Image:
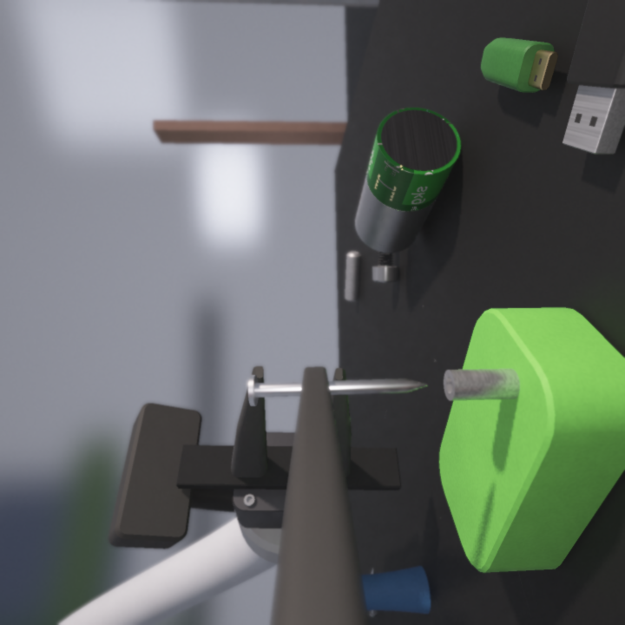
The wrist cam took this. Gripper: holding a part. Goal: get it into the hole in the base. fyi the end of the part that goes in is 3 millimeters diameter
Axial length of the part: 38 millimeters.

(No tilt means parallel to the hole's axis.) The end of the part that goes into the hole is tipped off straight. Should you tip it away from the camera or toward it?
away
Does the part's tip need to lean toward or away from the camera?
It needs to lean away from the camera.
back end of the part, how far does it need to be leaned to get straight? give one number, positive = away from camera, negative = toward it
-7°
